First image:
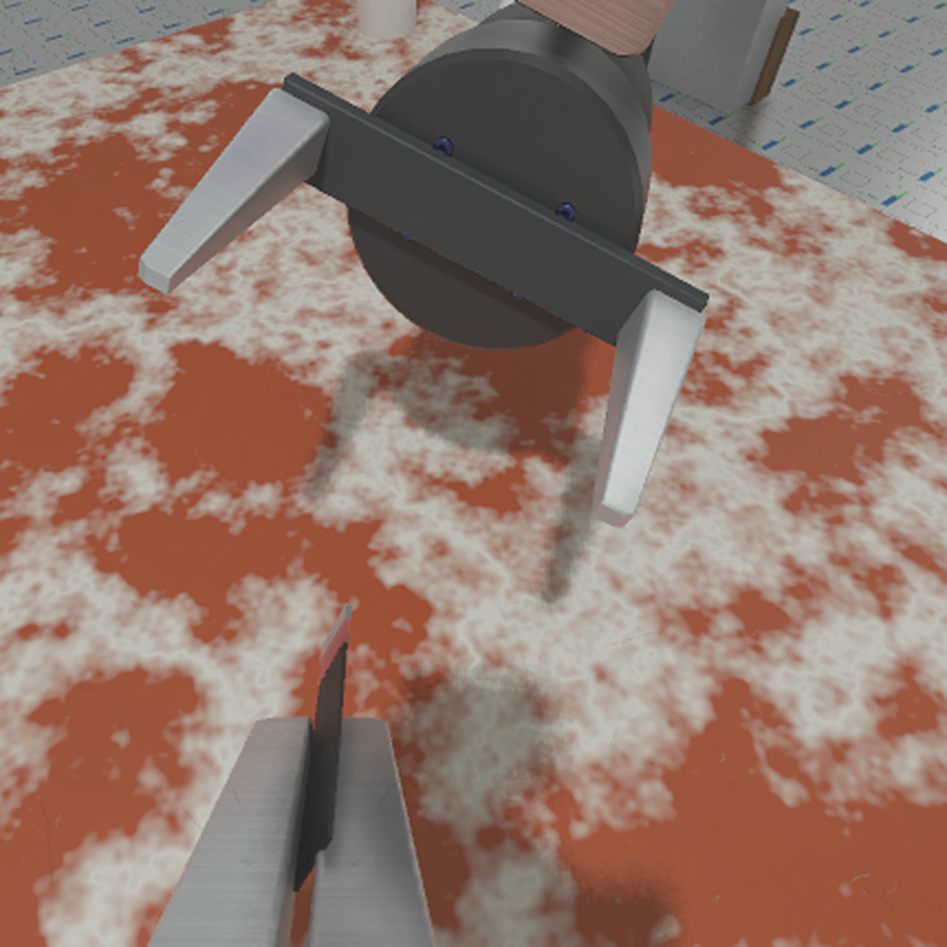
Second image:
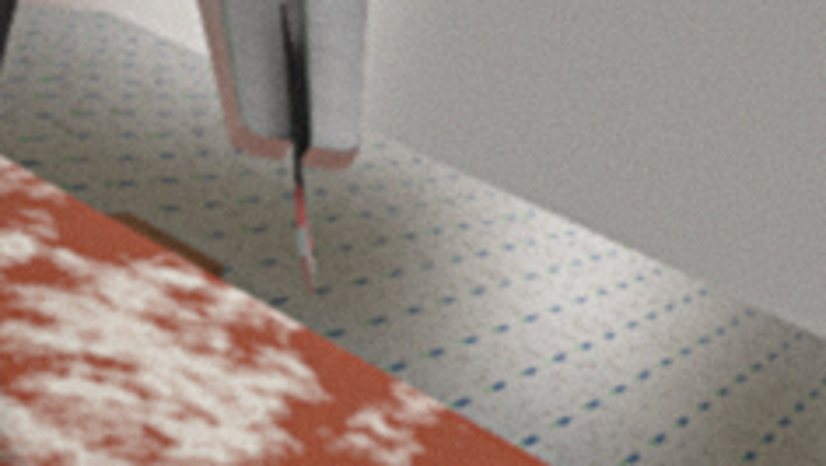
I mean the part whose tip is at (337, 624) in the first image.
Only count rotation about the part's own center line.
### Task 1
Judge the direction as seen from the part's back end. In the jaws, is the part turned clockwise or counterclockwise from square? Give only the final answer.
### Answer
clockwise

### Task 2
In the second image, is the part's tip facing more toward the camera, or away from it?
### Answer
toward
